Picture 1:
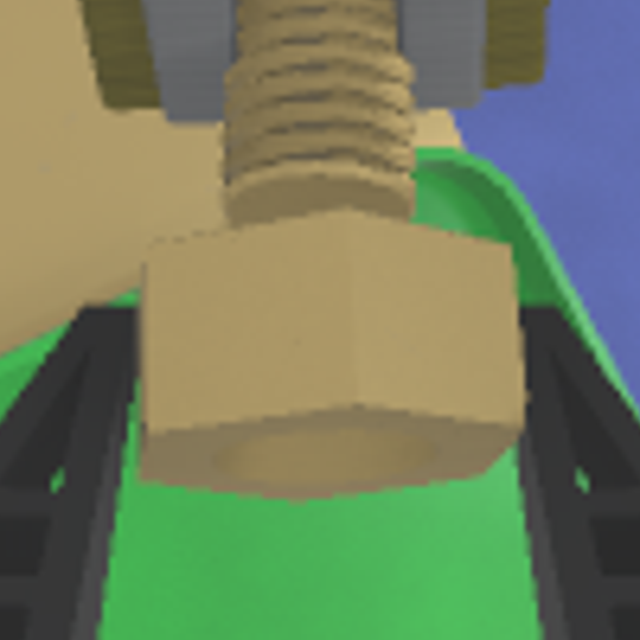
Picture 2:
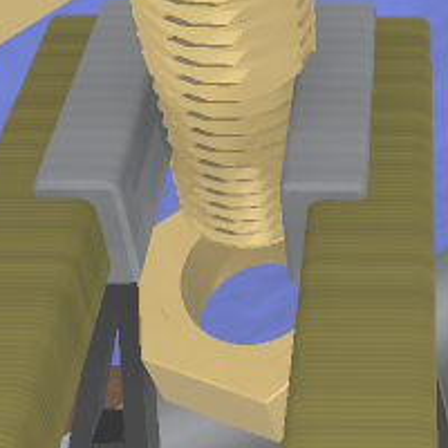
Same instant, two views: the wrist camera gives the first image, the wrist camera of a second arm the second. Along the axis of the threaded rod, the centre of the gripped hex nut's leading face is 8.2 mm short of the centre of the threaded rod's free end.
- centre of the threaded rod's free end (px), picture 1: (318, 212)
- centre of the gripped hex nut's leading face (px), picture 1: (316, 279)
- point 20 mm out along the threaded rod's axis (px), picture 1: (318, 456)
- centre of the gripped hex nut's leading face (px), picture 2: (252, 276)
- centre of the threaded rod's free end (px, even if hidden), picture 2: (251, 189)
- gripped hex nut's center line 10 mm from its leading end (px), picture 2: (262, 312)
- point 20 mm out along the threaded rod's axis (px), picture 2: (262, 272)
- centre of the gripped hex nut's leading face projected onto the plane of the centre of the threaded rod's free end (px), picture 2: (246, 241)
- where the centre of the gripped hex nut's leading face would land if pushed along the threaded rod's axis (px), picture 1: (316, 178)
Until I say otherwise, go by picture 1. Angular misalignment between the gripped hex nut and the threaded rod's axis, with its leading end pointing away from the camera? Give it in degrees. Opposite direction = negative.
-2
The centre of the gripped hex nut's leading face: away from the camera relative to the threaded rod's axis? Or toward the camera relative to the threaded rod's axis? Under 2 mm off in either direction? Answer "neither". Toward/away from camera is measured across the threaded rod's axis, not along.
toward
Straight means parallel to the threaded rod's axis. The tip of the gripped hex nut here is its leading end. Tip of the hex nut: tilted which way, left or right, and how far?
3° to the left
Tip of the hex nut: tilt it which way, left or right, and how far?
3° to the right
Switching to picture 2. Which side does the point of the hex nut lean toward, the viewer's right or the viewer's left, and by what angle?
The viewer's left, 3°
